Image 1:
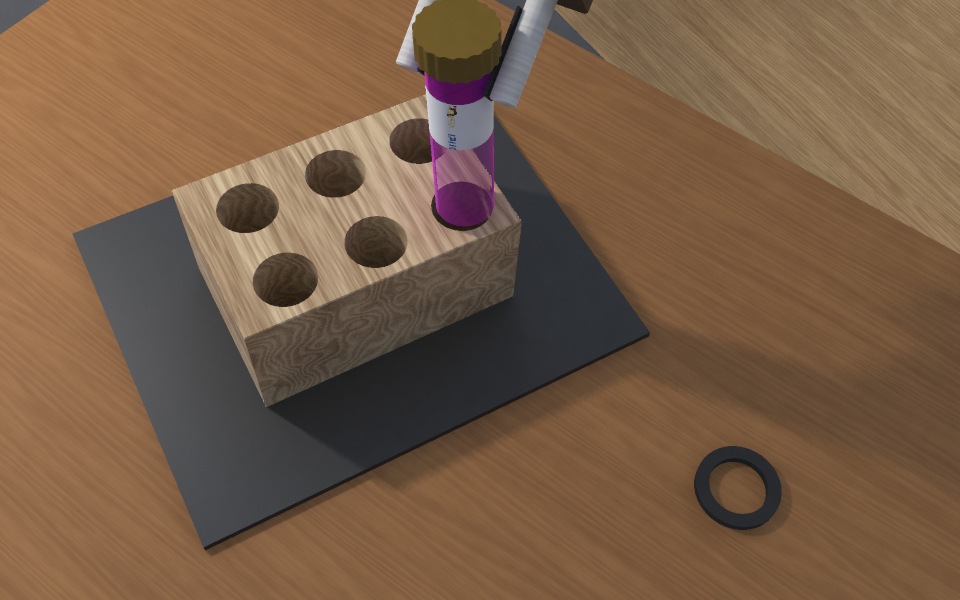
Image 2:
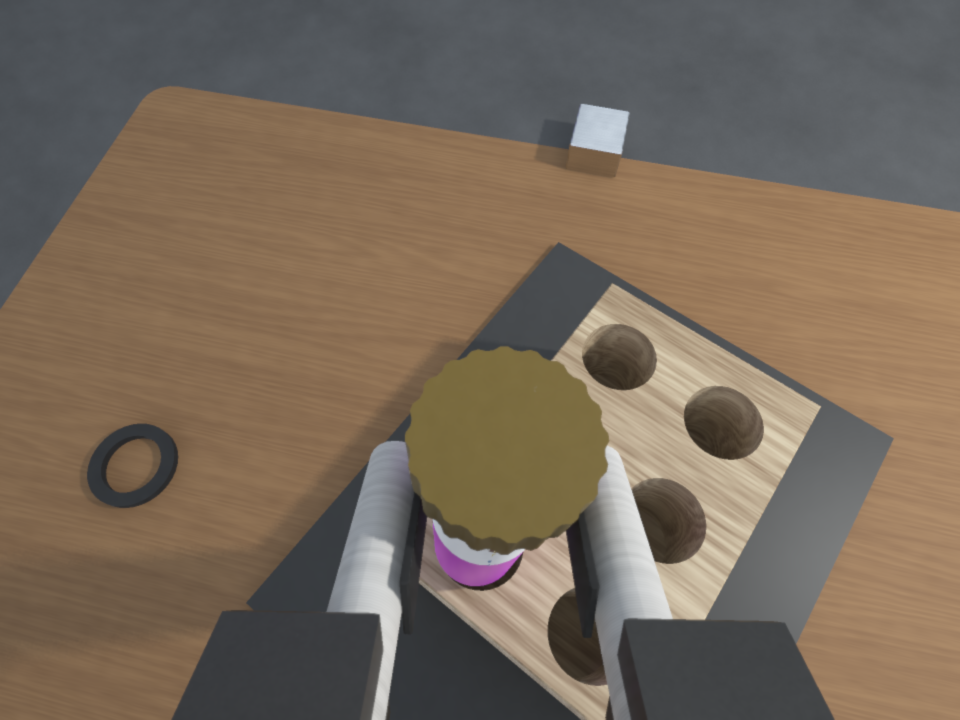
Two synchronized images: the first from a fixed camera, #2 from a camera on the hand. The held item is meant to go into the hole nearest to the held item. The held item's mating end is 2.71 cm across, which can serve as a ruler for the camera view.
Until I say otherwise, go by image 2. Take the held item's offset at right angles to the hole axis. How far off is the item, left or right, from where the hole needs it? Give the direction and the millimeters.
1.7 mm left

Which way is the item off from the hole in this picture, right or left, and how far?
Left, 1.7 mm

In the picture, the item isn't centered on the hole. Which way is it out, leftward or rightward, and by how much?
Leftward, 1.7 mm

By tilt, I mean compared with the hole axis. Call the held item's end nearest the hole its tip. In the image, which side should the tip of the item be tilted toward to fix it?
Right
